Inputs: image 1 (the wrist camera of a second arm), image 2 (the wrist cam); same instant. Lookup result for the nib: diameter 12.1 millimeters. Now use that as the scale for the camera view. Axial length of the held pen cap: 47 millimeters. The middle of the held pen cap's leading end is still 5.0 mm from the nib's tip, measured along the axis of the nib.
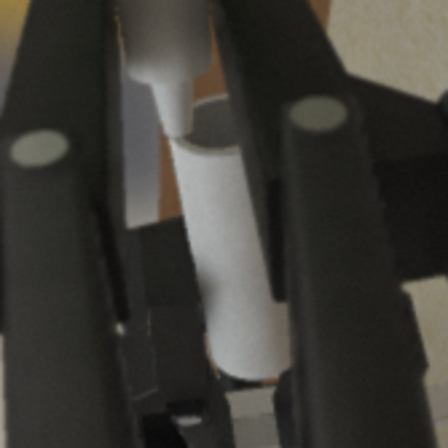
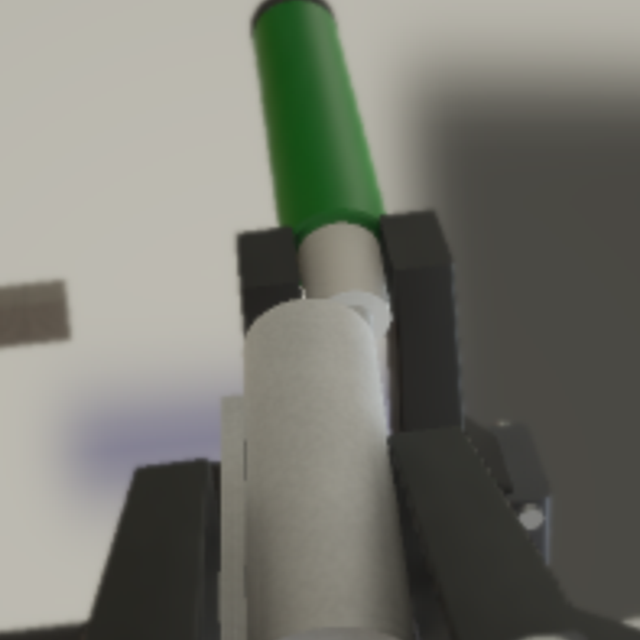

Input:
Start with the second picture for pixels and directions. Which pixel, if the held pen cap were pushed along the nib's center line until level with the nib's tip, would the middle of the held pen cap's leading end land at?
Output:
(304, 321)
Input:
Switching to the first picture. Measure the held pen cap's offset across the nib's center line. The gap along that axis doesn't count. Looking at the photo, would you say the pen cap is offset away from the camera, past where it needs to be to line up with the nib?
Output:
Yes
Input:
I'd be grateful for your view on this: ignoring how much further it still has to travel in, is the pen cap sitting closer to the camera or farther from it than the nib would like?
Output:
farther
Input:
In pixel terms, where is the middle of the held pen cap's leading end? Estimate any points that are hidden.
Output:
(223, 122)
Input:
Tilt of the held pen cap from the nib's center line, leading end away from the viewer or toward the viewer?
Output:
Toward
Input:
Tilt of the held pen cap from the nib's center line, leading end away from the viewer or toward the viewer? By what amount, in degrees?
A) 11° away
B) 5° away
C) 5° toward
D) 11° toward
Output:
C
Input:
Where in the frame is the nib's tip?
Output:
(178, 130)
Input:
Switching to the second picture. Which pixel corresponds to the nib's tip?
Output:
(360, 370)
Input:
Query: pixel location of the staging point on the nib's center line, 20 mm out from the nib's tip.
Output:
(382, 489)
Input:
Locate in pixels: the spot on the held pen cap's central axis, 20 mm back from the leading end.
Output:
(317, 467)
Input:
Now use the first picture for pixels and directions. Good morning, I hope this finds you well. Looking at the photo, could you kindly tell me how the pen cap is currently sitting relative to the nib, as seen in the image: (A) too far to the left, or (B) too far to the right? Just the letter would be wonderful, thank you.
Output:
B
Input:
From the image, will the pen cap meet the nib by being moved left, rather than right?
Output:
Yes
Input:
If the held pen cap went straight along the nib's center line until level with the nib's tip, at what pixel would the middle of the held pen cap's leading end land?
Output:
(220, 91)
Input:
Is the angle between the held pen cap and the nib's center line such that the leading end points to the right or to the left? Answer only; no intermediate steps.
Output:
Left
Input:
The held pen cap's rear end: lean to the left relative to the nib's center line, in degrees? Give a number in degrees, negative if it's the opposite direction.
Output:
-3
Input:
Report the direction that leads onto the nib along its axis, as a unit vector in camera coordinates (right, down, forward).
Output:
[-0.11, -0.93, -0.35]
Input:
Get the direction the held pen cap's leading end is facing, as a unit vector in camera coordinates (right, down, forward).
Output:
[-0.15, -0.89, -0.42]
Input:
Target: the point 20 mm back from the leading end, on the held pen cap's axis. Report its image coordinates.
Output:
(239, 228)
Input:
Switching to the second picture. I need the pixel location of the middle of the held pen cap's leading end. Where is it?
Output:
(309, 349)
